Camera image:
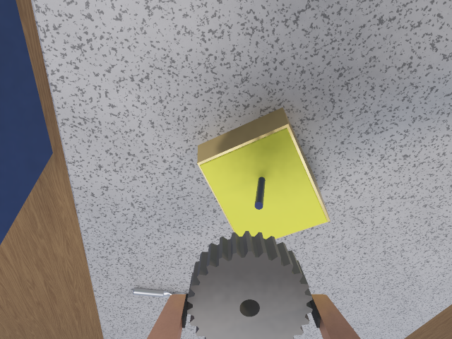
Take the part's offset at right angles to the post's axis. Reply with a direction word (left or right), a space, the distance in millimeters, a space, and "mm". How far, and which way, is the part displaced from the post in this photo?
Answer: left 1.5 mm

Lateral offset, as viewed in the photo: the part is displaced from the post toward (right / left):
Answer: Left

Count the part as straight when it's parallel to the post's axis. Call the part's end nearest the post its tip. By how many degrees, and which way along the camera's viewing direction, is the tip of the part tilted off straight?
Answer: 7° away from the camera

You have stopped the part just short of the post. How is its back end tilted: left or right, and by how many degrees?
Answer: Right, 8°

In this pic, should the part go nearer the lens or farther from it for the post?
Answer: Farther

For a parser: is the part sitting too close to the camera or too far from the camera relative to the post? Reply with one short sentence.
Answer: It is too close to the camera.

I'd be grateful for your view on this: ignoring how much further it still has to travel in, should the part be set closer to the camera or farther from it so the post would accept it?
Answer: farther
